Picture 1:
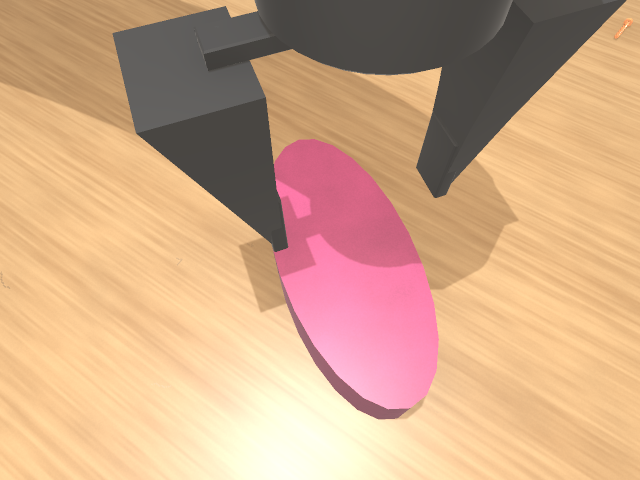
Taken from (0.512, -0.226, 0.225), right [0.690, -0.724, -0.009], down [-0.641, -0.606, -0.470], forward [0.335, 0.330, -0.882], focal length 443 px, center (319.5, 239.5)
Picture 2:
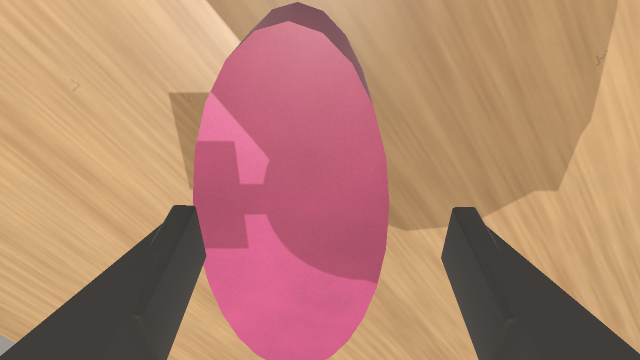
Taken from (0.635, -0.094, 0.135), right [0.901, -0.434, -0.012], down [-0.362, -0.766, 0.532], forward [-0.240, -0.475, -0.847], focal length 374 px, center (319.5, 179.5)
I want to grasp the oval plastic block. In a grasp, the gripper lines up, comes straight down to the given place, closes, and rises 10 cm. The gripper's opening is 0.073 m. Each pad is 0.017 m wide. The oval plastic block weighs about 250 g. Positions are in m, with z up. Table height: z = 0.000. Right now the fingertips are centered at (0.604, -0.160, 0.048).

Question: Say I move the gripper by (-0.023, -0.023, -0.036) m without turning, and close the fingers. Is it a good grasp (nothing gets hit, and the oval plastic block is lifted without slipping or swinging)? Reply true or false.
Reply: true

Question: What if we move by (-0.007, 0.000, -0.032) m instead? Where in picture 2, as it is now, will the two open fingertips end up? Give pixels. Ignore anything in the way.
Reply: (210, 182) and (403, 183)

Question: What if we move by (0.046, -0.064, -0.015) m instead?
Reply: (407, 282) and (598, 284)

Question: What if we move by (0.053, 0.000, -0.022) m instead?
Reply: (360, 131) and (592, 132)

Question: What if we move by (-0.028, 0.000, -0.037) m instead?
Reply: (170, 195) and (352, 196)

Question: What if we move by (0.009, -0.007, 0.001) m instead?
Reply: (239, 239) and (482, 241)

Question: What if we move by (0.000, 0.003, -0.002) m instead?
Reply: (198, 221) and (441, 223)

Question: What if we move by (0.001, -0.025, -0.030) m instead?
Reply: (261, 227) and (445, 228)
